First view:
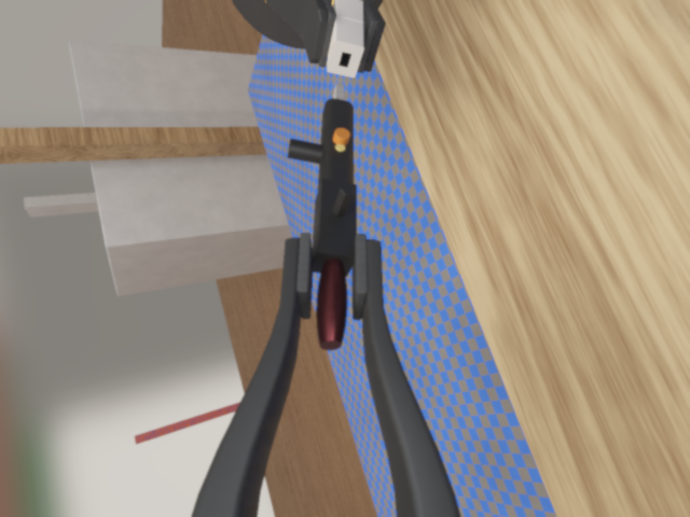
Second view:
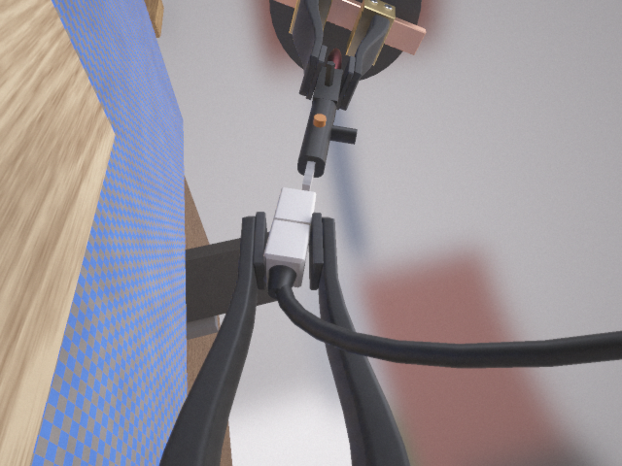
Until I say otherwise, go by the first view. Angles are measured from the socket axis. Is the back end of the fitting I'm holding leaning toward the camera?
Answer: Yes.
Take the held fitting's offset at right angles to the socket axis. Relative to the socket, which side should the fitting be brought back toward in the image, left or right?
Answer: Right
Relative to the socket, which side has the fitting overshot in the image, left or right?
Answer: Left
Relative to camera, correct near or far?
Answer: Near
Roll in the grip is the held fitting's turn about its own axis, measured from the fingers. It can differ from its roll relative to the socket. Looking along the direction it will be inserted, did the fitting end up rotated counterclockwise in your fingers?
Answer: No
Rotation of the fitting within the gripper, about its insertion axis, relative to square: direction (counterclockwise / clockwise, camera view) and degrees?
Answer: clockwise, 12°
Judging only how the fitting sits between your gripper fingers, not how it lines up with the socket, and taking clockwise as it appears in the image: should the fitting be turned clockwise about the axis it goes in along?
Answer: No
